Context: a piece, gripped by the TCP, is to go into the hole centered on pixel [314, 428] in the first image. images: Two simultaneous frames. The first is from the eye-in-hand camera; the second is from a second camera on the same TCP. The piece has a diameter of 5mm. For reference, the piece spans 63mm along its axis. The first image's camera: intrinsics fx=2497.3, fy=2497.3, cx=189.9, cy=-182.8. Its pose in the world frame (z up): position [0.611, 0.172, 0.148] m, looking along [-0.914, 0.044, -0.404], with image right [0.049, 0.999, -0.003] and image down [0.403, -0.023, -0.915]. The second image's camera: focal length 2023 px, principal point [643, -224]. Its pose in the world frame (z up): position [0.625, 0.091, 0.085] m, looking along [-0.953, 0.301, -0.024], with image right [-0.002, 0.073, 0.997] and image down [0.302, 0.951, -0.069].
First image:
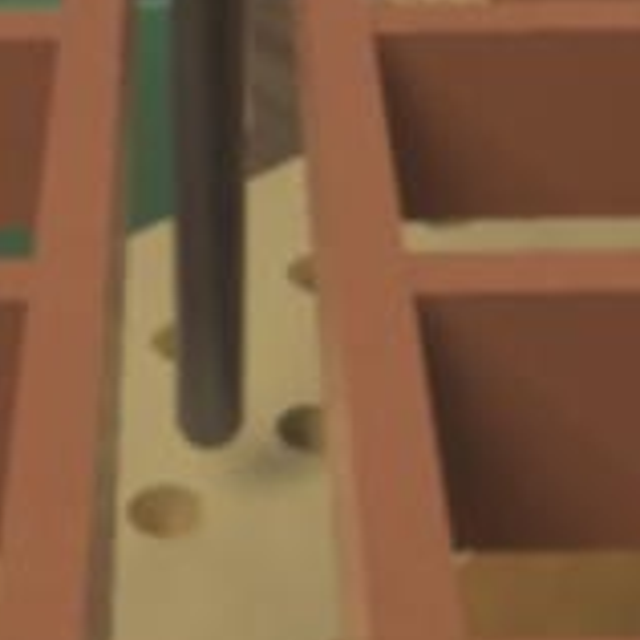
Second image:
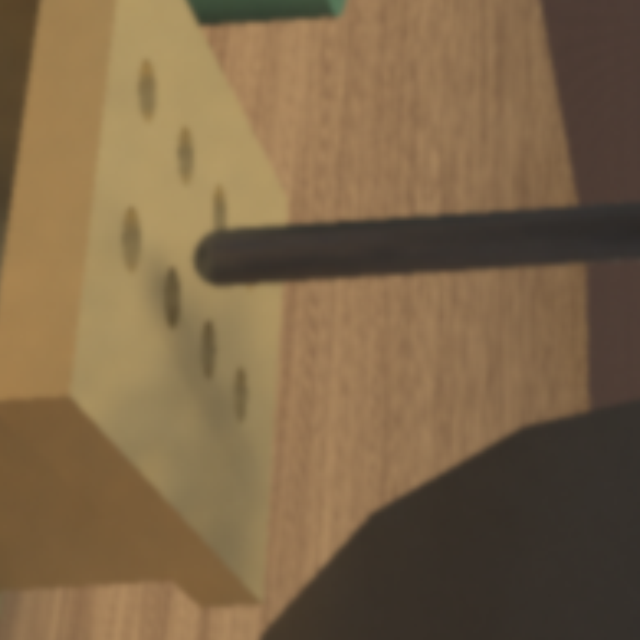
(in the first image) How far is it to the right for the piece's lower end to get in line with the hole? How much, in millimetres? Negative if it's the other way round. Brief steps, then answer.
Tip at [209, 442], hole at [314, 428]
Gap along the axis ≈ 4.6 mm
Pushed straight in, it lands at [209, 496]
Its miss has a component of 103.4 px to the left
Scale that way ≈ 14.02 px/mm
Offset = 103.4 / 14.02 = 7.4 mm
Answer: 7.4
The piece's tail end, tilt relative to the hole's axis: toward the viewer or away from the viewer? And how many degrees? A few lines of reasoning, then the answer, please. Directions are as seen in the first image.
Tip at [209, 442]
30 mm back along its center line: [210, 63]
If it were straight, that would be at [210, 63]
The difference has a component of 0.0 px toward the viewer
At about 7.68 px/mm, that's 0.0 / 7.68 = 0.0 mm
Its tail end leans asin(0.0 / 30) = 0° that way
Answer: 0°
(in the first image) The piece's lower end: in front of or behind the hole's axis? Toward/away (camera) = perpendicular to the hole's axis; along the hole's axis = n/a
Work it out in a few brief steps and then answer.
The first image: tip at [209, 442], hole at [314, 428]
The second image: tip at [193, 259], hole at [172, 298]
Let g be the gap along the axis, d the offset away from the first image's camera, and s the offset to the right in the first image
s ≈ -7.4 mm
In the first image it looks -1.2 mm out along the axis: 0.79 g + 0.61 d + 0.02 s = -1.2
In the second image it looks 1.8 mm out along the axis: 0.97 g + 0.23 d + 0.11 s = 1.8
Solving: g = 4.5 mm, d = -7.5 mm
Answer: in front
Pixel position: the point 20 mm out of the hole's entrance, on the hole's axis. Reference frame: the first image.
[319, 193]
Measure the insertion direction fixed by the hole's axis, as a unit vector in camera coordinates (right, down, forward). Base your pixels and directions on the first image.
[0.00, 0.91, 0.40]
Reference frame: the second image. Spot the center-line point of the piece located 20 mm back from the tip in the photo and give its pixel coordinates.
[423, 244]
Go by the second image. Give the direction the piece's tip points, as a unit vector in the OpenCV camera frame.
[-1.00, 0.07, 0.02]
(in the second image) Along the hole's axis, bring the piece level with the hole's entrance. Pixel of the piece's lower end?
[140, 262]
